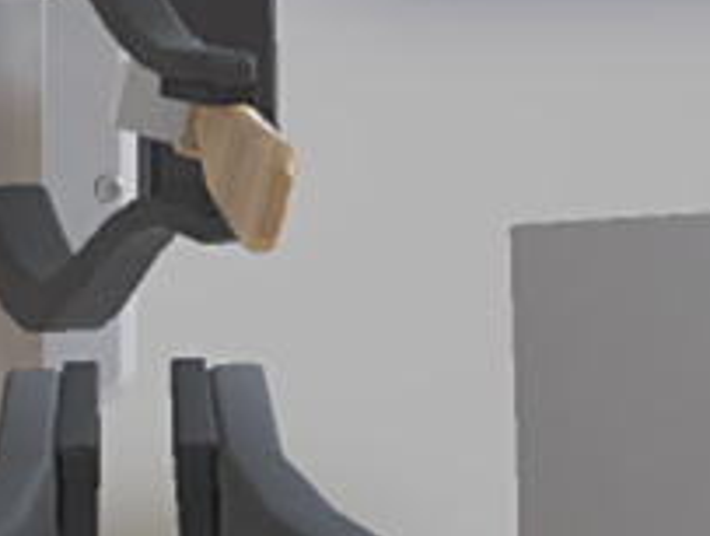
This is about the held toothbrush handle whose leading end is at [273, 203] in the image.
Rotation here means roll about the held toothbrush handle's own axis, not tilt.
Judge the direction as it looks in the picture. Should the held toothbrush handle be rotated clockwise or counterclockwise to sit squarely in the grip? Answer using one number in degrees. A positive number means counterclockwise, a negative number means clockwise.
+14

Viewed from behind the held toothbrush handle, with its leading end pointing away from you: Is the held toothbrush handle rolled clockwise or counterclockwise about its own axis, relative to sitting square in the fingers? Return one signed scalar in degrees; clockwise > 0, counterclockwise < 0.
-14
